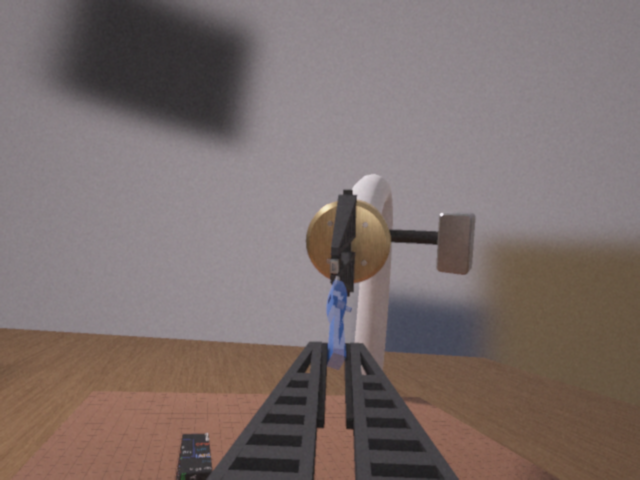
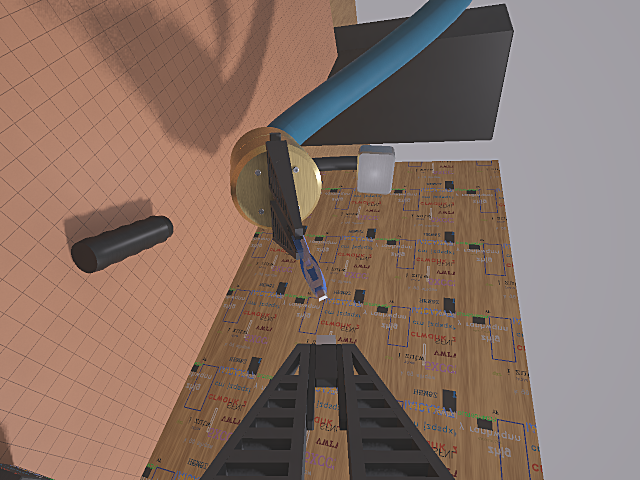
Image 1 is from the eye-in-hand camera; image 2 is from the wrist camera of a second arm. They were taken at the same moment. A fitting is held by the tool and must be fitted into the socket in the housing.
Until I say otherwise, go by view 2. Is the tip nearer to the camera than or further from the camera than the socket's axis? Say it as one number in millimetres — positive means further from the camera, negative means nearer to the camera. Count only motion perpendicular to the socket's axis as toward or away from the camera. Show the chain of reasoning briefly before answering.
View 2: tip at [322, 298], socket at [326, 338]
View 1: tip at [336, 279], socket at [333, 267]
Let g be the gap along the axis, d the offset away from view 2's camera, and s the offset to the right in view 2
s ≈ -1.5 mm
In view 2 it looks 18.5 mm out along the axis: 0.63 g - 0.78 d - 0.01 s = 18.5
In view 1 it looks 4.9 mm across the axis (right is positive): -0.88 d - 0.47 s = 4.9
Solving: g = 23.4 mm, d = -4.8 mm
Answer: -4.8
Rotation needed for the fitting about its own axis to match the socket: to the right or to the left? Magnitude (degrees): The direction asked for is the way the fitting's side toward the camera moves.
21 degrees right
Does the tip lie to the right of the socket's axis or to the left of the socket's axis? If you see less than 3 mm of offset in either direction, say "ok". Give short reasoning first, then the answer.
Tip at [322, 298], socket at [326, 338]
Gap along the axis ≈ 23.7 mm
Pushed straight in, it lands at [322, 329]
Its miss has a component of 3.6 px to the left
Scale that way ≈ 2.42 px/mm
Offset = 3.6 / 2.42 = 1.5 mm
Answer: ok
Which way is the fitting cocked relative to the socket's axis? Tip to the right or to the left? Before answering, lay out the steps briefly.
Tip at [322, 298]
50 mm back along its center line: [301, 246]
If it were straight, that would be at [323, 253]
The difference has a component of 21.1 px to the left
At about 1.66 px/mm, that's 21.1 / 1.66 = 12.7 mm
Its back end leans asin(12.7 / 50) = 15° that way, so its tip points to the right
Answer: right
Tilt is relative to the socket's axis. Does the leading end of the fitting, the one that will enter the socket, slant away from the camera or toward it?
away
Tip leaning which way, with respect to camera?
Away from the camera.
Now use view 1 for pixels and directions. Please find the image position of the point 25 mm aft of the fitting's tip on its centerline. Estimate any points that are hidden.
[336, 305]
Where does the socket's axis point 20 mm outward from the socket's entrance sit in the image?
[329, 274]
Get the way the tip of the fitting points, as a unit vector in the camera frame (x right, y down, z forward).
[0.05, -0.39, 0.92]
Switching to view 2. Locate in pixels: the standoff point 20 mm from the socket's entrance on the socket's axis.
[325, 311]
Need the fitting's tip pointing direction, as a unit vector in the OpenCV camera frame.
[0.24, 0.47, -0.85]
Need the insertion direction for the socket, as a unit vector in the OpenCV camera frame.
[-0.01, 0.38, -0.92]
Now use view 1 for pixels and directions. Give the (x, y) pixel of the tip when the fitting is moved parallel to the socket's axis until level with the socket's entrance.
[341, 269]
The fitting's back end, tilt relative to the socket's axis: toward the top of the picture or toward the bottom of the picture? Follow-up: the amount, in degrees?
15 degrees down
